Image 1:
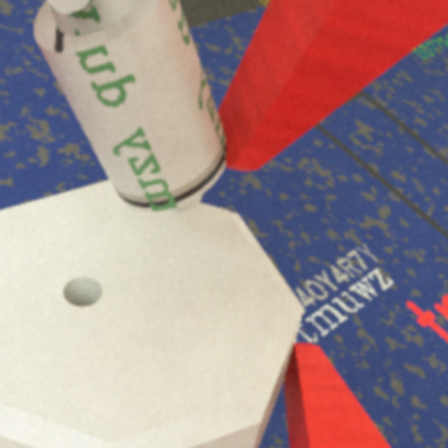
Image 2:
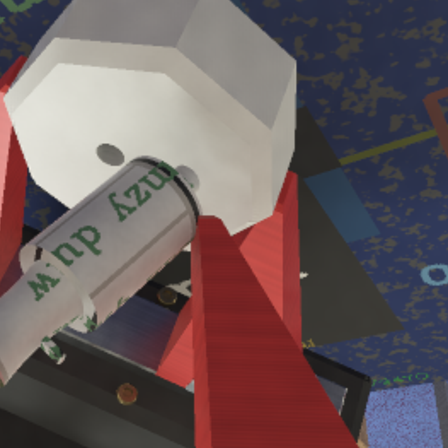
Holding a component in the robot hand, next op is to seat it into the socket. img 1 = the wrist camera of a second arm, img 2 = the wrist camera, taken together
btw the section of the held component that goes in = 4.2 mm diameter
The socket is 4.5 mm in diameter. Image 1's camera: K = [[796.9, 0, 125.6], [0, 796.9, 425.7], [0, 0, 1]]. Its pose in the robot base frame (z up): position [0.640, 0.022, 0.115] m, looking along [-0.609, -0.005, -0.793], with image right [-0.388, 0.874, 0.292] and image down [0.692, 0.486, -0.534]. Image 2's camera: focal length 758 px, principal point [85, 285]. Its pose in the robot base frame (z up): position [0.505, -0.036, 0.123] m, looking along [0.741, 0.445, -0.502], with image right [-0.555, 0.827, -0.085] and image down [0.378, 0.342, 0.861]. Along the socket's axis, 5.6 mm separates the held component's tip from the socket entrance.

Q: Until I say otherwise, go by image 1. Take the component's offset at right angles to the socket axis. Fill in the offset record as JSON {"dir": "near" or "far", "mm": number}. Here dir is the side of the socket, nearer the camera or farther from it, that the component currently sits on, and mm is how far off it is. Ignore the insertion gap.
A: {"dir": "far", "mm": 9}

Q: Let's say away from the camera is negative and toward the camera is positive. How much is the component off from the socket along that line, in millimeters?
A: -9 mm

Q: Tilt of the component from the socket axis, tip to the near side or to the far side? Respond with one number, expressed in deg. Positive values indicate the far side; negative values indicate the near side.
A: 1.7

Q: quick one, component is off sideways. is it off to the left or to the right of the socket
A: to the right

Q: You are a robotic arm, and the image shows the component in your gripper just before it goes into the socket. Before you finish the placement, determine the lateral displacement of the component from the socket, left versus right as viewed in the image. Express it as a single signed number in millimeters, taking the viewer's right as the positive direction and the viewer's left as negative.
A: +11 mm

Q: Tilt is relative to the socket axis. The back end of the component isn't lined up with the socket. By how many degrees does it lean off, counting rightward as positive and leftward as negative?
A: -21.6°

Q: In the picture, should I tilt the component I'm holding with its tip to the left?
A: Yes
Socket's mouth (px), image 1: [82, 291]
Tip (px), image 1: [185, 198]
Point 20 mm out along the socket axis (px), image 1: [72, 142]
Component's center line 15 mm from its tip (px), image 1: [137, 89]
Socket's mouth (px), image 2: [110, 155]
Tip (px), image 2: [187, 178]
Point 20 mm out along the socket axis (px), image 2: [56, 261]
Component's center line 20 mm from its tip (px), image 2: [83, 267]
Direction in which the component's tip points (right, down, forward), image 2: [0.69, -0.59, 0.42]
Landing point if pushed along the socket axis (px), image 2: [200, 148]
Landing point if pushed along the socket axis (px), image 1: [182, 235]
